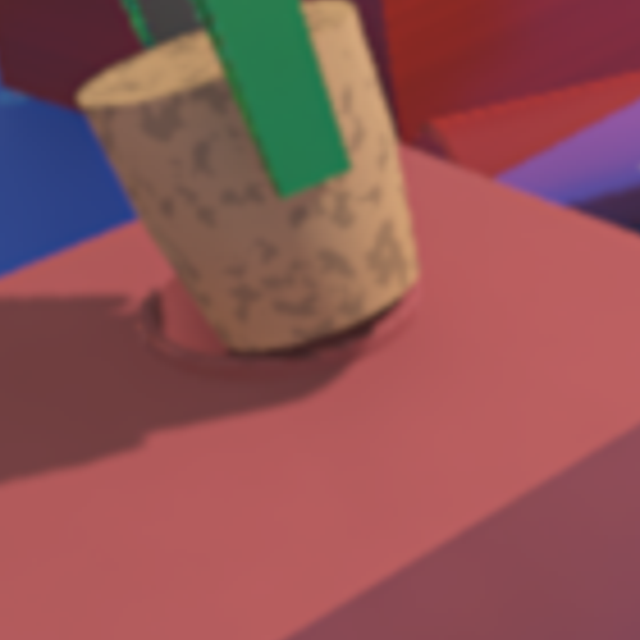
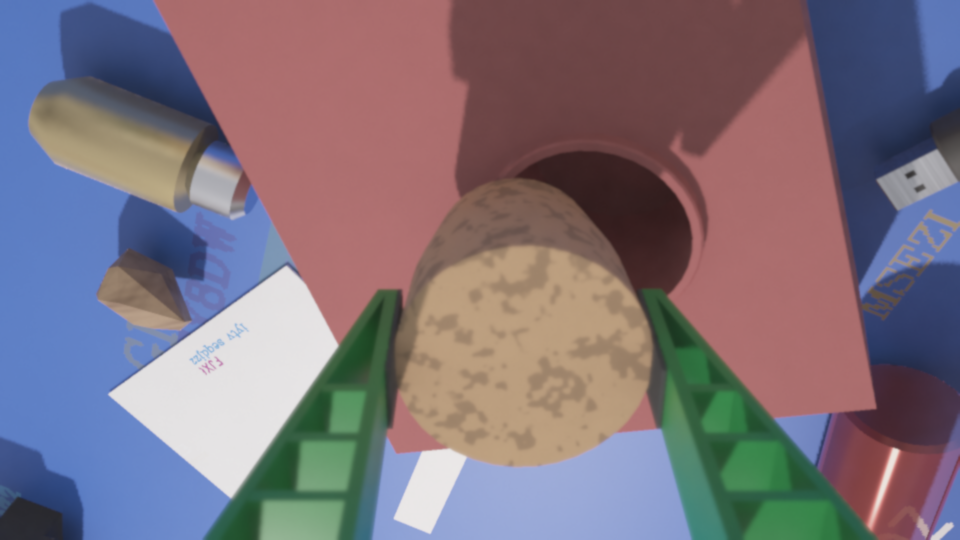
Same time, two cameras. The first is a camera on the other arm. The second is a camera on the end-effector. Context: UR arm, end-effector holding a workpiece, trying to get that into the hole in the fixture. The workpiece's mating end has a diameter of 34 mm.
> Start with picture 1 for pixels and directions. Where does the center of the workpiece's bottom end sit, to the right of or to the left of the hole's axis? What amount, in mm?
5.2 mm right
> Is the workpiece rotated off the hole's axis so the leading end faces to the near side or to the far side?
Near side
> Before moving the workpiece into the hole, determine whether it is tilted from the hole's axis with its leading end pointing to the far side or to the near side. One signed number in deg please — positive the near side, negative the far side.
10.5
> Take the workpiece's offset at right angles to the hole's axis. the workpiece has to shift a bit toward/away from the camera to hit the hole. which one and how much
away, 11.5 mm
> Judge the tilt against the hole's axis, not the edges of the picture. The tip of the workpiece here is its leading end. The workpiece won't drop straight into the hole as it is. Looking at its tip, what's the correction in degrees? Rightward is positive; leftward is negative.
-12.5°
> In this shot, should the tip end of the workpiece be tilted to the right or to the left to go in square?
It should be tilted to the left.
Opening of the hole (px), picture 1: [280, 294]
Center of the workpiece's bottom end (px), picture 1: [320, 302]
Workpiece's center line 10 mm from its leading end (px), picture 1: [292, 234]
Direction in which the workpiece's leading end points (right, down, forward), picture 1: [0.26, 0.87, 0.43]
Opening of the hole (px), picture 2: [590, 239]
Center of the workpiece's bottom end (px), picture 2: [514, 253]
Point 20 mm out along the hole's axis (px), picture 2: [572, 309]
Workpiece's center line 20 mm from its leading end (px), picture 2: [519, 309]
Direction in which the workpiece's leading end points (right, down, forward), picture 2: [0.00, -0.44, 0.90]
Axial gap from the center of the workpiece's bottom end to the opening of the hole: 4.0 mm
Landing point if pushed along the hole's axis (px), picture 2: [519, 240]
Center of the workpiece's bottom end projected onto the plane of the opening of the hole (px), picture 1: [325, 328]
